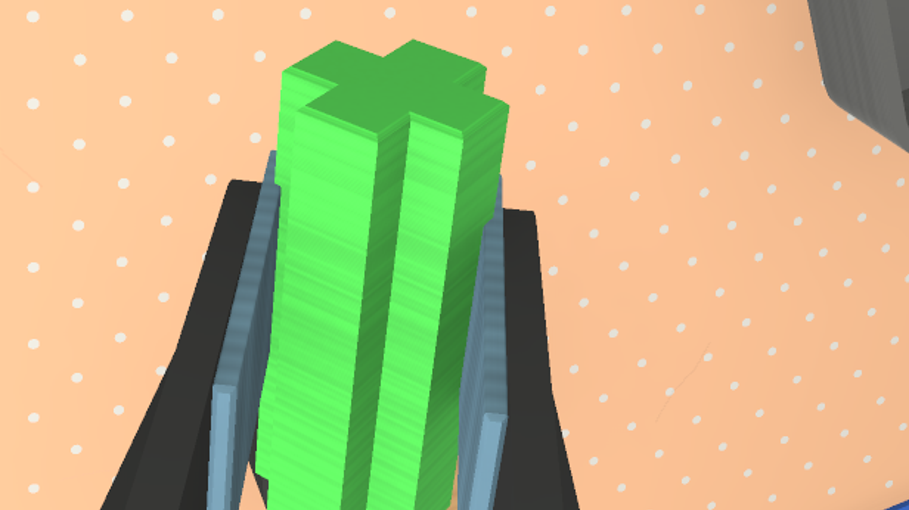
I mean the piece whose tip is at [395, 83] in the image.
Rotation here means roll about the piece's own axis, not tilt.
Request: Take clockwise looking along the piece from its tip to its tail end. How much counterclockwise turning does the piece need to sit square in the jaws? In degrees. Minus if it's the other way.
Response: 29
